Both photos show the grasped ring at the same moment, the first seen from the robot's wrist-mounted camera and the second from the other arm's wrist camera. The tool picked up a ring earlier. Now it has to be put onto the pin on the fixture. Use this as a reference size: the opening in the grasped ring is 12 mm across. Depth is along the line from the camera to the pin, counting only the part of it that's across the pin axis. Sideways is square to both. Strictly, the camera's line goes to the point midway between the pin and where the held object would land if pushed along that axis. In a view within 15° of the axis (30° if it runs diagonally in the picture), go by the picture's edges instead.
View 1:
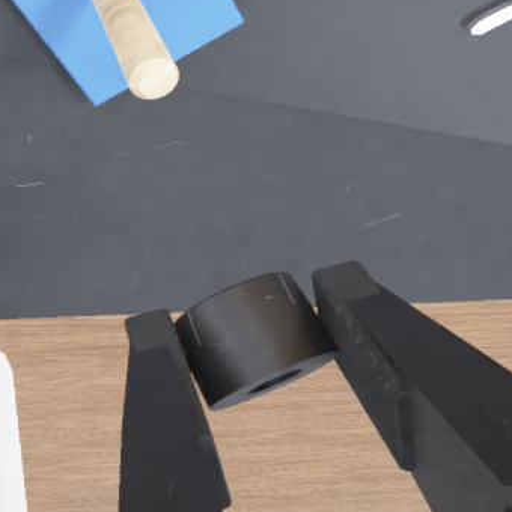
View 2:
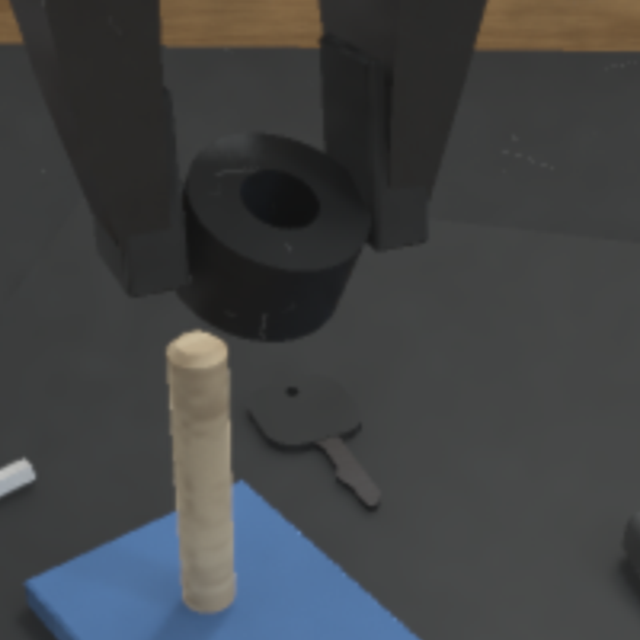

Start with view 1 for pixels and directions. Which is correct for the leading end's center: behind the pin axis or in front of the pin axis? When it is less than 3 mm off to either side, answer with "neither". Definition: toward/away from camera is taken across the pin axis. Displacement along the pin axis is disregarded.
behind
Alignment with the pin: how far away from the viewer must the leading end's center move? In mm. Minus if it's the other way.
-34.2
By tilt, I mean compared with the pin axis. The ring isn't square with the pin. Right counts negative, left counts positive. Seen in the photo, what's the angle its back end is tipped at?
-6°
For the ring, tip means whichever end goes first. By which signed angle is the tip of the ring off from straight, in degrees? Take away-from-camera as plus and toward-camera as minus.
-20°
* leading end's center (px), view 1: (229, 304)
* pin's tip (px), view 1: (156, 84)
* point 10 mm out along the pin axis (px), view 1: (169, 111)
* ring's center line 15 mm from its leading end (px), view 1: (271, 375)
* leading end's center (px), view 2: (253, 273)
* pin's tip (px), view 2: (196, 342)
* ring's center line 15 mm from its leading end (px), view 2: (278, 205)
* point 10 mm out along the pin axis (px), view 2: (194, 297)
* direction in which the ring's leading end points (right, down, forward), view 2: [-0.29, 0.59, 0.75]
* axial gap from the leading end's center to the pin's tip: 35.1 mm
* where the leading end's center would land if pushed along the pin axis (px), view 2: (256, 451)
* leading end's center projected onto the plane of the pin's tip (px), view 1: (178, 187)
